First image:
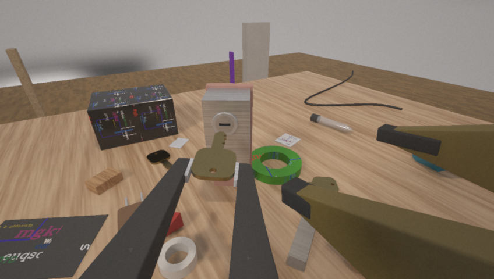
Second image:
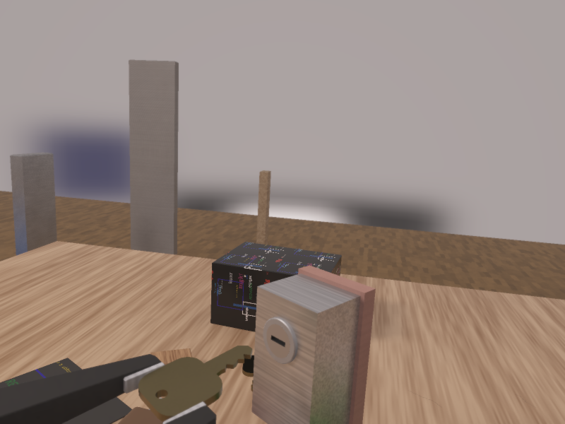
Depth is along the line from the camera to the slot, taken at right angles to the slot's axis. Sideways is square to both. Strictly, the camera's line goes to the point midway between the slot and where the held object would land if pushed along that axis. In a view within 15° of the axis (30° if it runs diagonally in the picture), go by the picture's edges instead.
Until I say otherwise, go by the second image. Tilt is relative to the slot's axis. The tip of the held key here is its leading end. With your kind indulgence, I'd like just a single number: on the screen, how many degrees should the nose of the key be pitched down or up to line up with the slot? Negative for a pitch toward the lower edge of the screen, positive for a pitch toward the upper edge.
-5°
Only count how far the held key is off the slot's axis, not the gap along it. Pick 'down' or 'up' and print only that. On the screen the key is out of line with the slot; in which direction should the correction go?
down
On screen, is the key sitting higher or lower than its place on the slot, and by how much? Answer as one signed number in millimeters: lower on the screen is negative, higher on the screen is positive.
+1 mm
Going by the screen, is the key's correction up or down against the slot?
The correction is down on the screen.
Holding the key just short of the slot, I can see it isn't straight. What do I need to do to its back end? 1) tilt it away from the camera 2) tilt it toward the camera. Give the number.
2
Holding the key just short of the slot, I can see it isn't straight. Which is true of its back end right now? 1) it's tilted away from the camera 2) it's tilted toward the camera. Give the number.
1
